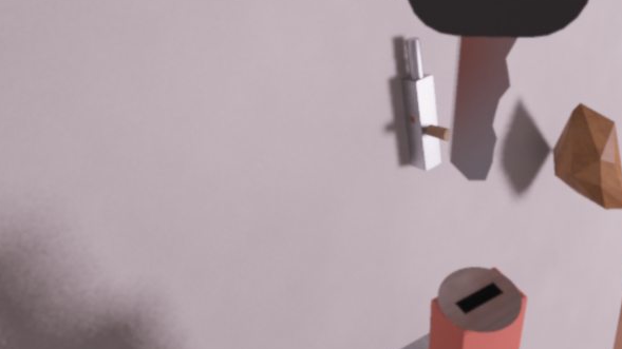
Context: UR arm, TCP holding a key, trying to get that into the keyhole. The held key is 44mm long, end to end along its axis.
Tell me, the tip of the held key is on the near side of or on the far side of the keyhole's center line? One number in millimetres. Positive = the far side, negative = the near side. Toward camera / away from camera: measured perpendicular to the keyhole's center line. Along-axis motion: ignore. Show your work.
Tip at (475, 175), keyhole at (479, 297)
Gap along the axis ≈ 27.6 mm
Pushed straight in, it lands at (464, 306)
Its miss has a component of 11.0 px to the near side
Scale that way ≈ 4.65 px/mm
Offset = 11.0 / 4.65 = 2.4 mm
Answer: -2.4

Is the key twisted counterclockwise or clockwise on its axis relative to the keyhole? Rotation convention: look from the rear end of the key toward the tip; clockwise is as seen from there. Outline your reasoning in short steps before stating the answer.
Across its tip, its midline runs from (467, 175) to (484, 175)
Matched to the keyhole, that would run from (469, 177) to (482, 173)
So it's rolled about 31° clockwise
Answer: Clockwise

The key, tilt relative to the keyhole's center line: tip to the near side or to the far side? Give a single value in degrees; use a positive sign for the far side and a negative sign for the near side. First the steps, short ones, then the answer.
If it were straight, the key would be seen about 53° from end-on
It's seen about 58° from end-on
Its rear end leans 58 - 53 = 5° to the far side, so its tip points to the near side
Answer: -5

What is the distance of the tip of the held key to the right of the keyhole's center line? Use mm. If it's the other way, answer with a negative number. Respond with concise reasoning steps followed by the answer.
Tip at (475, 175), keyhole at (479, 297)
Gap along the axis ≈ 27.6 mm
Pushed straight in, it lands at (464, 306)
Its miss has a component of 14.1 px left
Scale that way ≈ 6.02 px/mm
Offset = 14.1 / 6.02 = 2.3 mm
Answer: -2.3

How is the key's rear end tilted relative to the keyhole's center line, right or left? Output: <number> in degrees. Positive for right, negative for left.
+1

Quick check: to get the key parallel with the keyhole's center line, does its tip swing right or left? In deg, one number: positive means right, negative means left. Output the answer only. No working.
+1
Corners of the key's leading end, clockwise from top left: (465, 170), (482, 170), (485, 180), (468, 180)
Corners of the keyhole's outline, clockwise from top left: (454, 303), (493, 282), (504, 292), (465, 314)
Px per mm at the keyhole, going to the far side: 4.6
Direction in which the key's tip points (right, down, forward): [-0.04, 0.89, 0.45]
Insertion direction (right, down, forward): [0.00, 0.85, 0.52]
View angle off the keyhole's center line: 42 degrees
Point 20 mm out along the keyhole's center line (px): (488, 207)
